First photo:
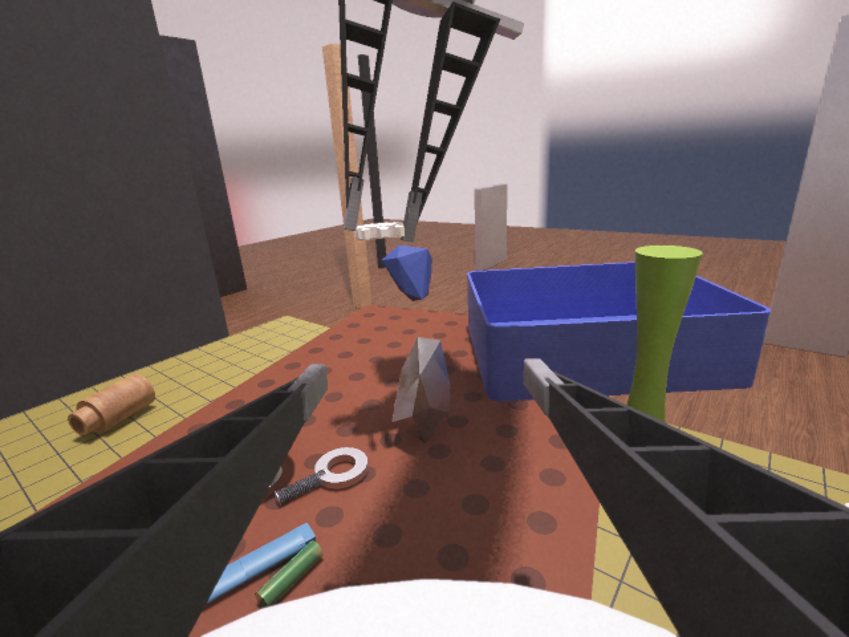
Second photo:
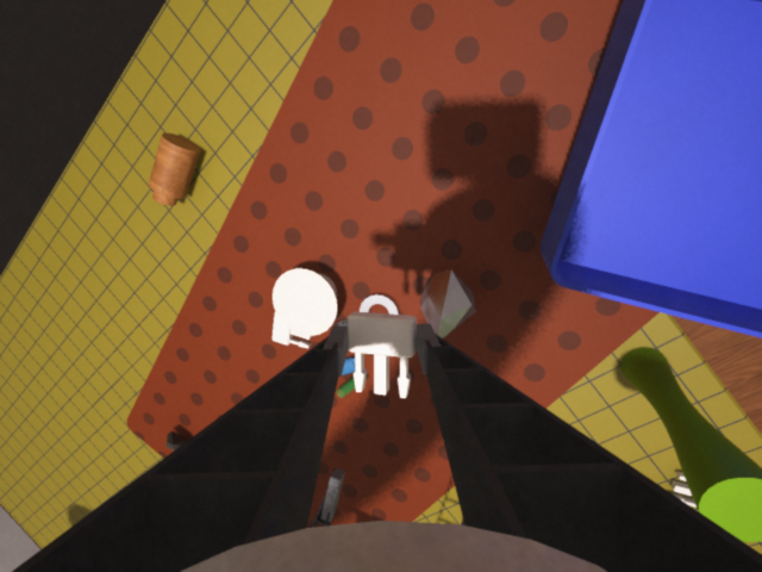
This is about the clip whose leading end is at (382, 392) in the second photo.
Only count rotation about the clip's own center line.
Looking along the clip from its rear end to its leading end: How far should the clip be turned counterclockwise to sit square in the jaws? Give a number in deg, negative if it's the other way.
16
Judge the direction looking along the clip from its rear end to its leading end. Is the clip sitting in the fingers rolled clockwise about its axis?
Yes
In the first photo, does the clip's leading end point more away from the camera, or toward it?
Toward
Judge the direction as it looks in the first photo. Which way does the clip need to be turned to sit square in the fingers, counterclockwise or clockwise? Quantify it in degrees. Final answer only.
Clockwise, 16°
